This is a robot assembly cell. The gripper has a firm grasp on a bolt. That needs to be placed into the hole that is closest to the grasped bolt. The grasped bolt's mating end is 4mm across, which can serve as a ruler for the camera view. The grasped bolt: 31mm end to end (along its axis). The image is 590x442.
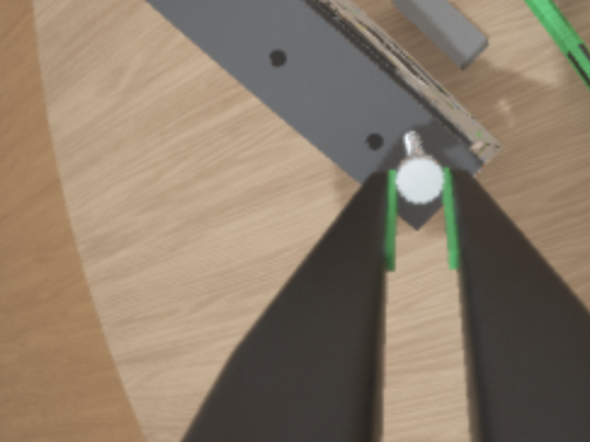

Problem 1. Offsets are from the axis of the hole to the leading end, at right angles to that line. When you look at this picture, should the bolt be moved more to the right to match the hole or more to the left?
left
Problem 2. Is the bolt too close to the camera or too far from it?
Too close
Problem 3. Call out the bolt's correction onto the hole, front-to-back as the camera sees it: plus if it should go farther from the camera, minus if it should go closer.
+1.9 mm
